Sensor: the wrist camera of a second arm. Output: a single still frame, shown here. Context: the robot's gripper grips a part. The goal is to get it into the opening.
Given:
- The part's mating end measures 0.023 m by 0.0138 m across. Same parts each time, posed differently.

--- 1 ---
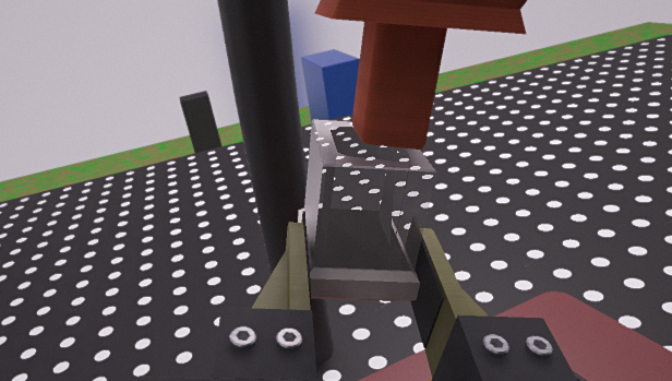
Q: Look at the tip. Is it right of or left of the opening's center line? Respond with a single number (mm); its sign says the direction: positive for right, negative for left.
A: 4
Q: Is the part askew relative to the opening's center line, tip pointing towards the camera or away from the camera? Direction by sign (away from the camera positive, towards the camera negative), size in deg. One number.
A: -4
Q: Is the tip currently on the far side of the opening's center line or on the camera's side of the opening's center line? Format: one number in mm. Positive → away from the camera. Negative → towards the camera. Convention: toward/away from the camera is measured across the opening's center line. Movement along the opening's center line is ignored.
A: 1
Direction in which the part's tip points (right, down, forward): [-0.07, 0.89, 0.45]

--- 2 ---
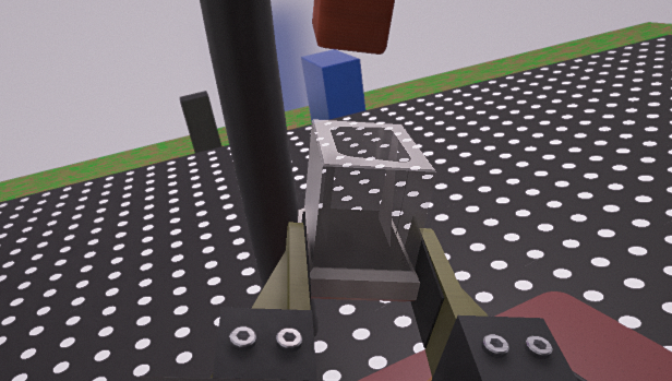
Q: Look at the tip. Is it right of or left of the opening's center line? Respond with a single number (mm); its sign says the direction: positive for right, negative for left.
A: -8
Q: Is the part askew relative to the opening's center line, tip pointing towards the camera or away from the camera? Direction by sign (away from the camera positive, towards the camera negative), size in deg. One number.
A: 6
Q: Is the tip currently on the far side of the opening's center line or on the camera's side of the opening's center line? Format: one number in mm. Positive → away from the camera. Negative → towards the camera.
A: -1
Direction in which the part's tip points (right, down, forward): [-0.08, 0.80, 0.60]

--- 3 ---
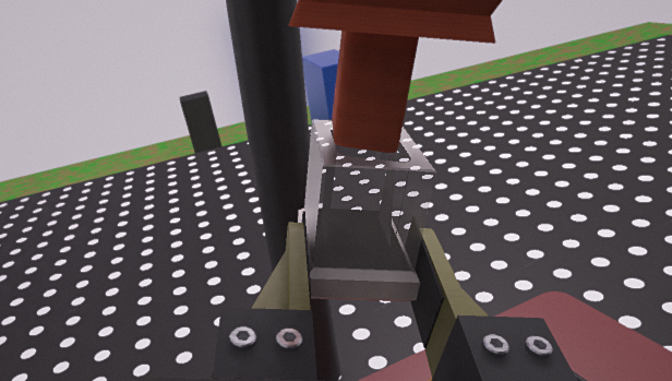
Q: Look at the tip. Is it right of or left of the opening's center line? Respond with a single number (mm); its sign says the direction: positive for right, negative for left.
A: -1
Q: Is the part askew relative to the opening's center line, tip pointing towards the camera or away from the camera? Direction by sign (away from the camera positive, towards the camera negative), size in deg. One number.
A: 1
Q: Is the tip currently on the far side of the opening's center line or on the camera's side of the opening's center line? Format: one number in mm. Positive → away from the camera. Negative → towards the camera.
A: -3
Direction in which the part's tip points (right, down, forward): [-0.07, 0.85, 0.53]

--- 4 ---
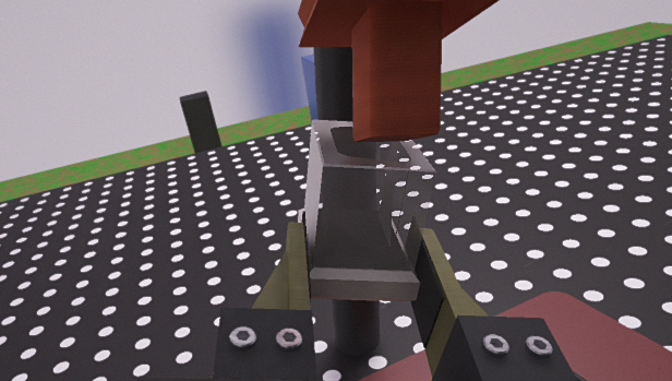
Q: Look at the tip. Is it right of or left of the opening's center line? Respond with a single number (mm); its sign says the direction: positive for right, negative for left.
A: 5
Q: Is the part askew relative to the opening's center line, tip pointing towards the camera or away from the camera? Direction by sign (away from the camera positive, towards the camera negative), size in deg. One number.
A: -20
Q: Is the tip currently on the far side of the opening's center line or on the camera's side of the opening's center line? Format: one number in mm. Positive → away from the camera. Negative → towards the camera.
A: -8
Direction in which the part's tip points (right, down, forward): [0.03, 0.98, 0.17]

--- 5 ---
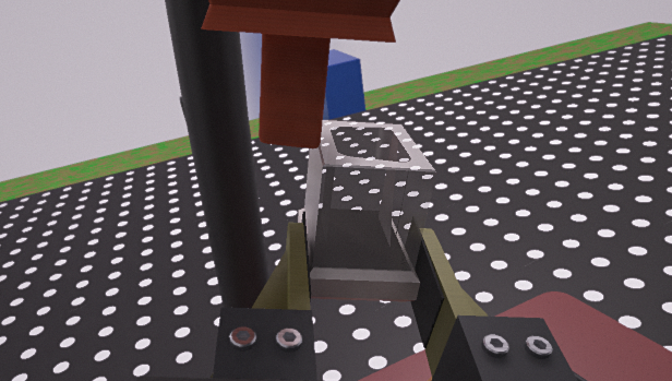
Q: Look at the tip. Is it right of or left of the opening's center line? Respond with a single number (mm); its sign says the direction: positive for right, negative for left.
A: -19
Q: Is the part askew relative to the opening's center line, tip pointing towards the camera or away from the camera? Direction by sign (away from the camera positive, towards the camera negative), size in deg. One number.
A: 0
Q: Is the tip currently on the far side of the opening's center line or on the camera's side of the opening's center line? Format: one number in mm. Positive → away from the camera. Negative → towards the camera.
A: 1
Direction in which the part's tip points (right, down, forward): [-0.07, 0.85, 0.52]

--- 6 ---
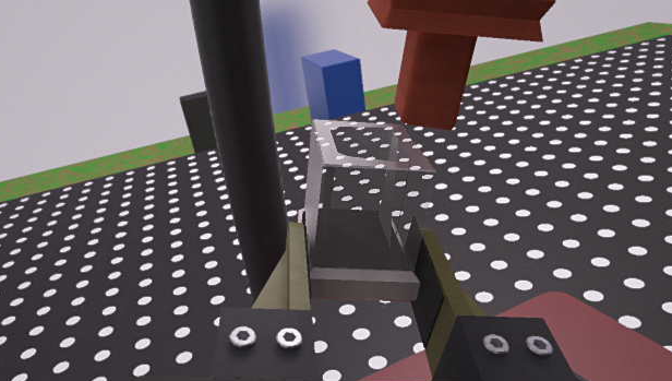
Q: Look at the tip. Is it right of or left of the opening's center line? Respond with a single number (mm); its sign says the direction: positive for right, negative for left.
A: 12
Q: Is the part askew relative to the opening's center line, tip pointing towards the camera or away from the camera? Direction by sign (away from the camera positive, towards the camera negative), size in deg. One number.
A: 2
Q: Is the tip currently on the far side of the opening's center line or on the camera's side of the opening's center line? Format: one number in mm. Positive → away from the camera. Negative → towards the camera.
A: 27
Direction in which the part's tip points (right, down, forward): [-0.07, 0.83, 0.55]

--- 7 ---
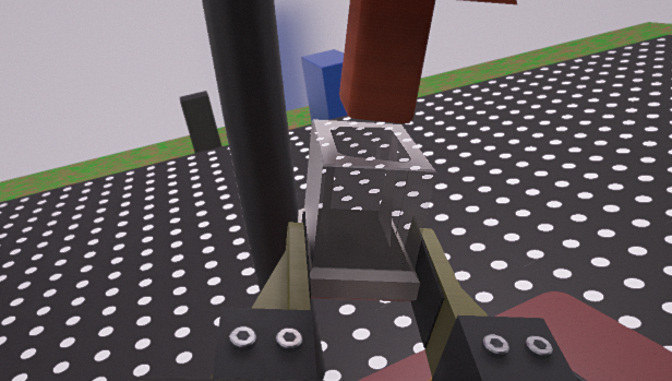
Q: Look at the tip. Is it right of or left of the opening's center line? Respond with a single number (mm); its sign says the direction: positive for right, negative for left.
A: 0
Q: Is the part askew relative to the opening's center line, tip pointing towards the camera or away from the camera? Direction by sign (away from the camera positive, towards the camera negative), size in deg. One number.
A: 0
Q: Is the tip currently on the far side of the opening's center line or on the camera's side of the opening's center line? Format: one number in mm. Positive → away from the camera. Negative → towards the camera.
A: 0
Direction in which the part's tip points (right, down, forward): [-0.07, 0.85, 0.52]
